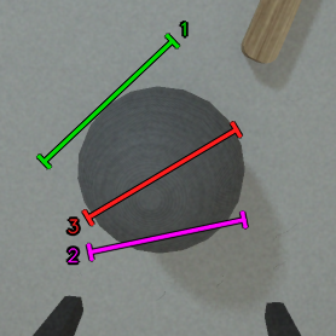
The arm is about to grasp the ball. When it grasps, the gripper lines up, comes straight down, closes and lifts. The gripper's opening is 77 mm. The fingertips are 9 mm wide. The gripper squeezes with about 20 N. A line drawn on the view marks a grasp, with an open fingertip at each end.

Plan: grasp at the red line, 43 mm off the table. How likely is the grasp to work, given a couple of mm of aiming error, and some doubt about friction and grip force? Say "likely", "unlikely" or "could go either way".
likely
